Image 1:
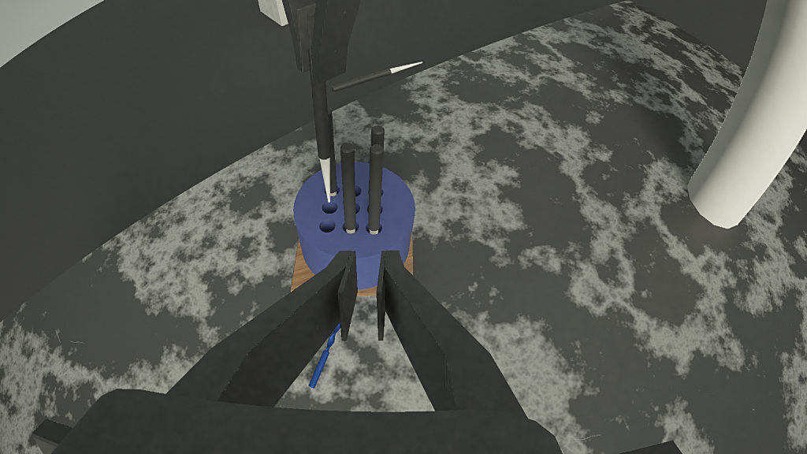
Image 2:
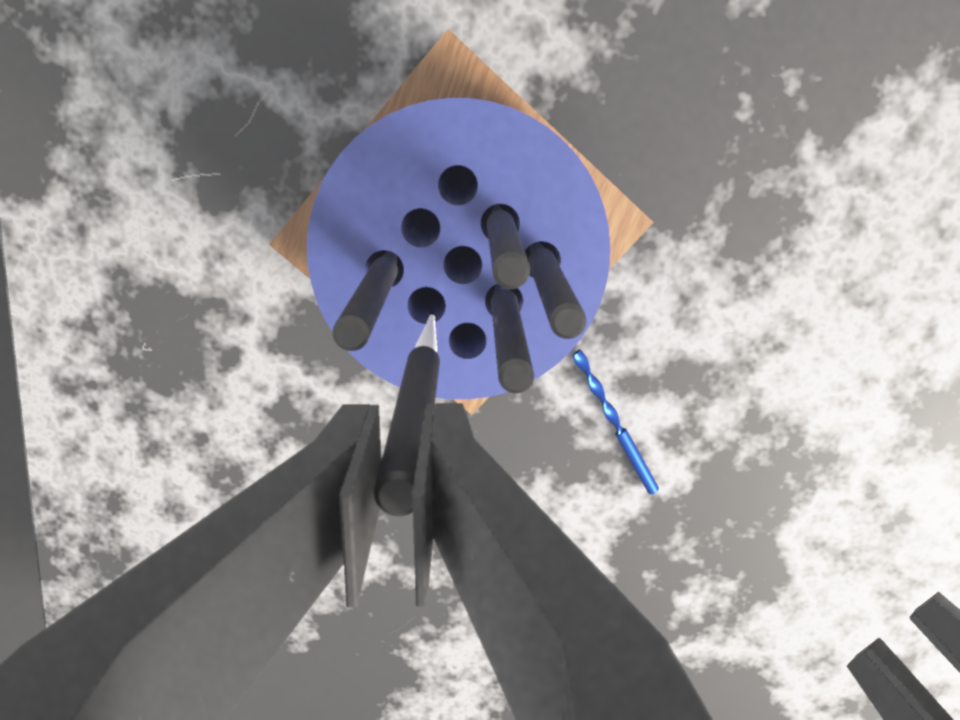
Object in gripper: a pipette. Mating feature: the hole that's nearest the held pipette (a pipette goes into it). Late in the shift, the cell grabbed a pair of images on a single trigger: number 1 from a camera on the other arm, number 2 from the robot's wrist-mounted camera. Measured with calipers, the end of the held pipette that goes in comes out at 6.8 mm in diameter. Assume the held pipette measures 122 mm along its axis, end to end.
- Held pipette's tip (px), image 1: (329, 201)
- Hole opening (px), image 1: (329, 207)
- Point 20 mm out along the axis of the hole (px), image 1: (327, 189)
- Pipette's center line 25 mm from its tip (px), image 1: (326, 177)
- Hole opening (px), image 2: (426, 305)
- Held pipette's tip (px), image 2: (432, 317)
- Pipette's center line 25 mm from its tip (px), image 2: (427, 339)
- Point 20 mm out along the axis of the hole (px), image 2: (423, 321)
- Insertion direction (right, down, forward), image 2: [-0.01, -0.28, 0.96]
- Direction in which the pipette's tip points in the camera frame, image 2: [-0.01, -0.28, 0.96]
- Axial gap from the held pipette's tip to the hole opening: 9.8 mm
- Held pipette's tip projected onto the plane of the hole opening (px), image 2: (433, 309)
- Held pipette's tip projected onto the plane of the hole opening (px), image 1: (330, 210)

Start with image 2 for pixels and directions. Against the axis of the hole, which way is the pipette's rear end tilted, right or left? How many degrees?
0°

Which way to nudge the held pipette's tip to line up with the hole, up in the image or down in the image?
Up

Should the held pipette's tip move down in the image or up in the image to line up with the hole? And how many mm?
1.2 mm up

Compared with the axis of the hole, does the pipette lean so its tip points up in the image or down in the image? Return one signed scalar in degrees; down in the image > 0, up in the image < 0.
0

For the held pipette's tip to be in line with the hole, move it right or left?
Left

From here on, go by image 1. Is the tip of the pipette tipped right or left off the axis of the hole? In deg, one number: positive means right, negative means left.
0

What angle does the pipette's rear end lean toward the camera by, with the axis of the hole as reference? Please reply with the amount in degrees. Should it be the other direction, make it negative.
0
